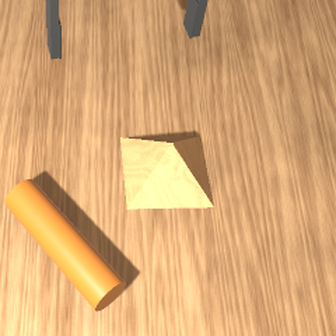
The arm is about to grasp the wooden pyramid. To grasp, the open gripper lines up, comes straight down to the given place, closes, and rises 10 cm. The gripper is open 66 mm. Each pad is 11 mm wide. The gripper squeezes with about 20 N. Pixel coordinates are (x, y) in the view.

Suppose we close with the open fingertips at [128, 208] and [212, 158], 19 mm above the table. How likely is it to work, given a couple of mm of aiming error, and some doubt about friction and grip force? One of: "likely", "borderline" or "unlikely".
unlikely
